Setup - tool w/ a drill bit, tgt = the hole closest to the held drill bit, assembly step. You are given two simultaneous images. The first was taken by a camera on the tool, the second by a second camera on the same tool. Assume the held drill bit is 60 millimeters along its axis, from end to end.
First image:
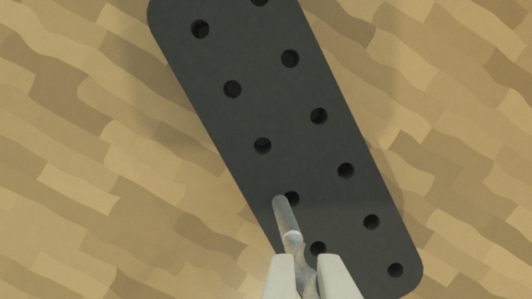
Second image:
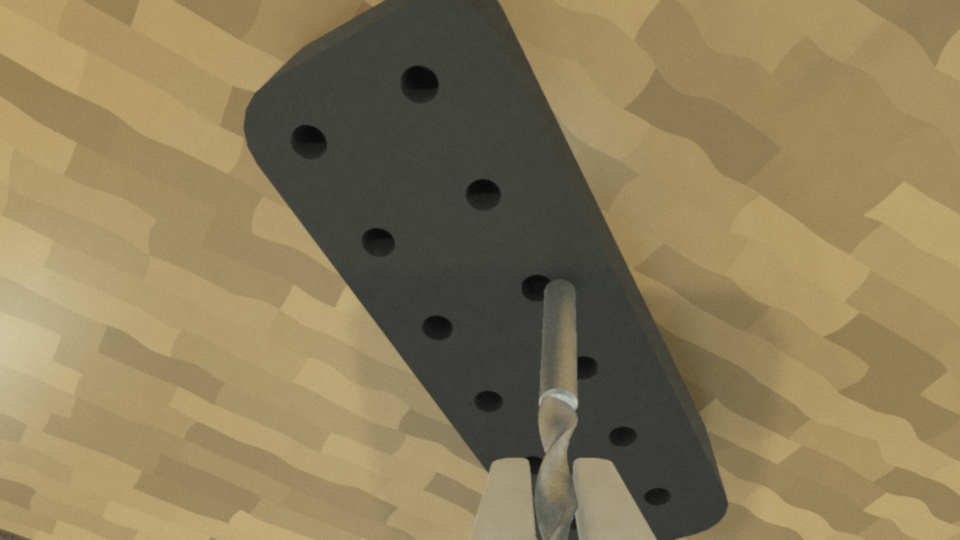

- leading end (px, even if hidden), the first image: (279, 201)
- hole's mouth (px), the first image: (291, 199)
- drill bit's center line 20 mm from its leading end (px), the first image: (289, 228)
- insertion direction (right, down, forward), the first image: [-0.04, -0.19, 0.98]
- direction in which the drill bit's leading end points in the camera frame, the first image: [-0.09, -0.21, 0.97]
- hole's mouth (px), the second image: (537, 288)
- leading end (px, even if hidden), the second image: (559, 290)
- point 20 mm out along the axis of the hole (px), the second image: (539, 369)
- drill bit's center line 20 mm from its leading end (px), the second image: (558, 370)
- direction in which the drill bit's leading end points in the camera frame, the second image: [0.09, -0.53, 0.85]
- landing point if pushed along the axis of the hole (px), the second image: (559, 286)
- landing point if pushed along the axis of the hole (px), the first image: (279, 200)
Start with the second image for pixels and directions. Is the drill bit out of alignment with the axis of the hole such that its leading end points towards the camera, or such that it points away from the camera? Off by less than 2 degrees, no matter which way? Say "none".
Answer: none
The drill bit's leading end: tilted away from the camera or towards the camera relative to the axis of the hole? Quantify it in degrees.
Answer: 1 degree away
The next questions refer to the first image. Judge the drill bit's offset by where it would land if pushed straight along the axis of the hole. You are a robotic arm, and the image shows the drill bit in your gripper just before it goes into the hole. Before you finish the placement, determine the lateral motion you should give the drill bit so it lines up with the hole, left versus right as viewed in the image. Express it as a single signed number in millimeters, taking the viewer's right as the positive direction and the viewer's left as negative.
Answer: +4 mm
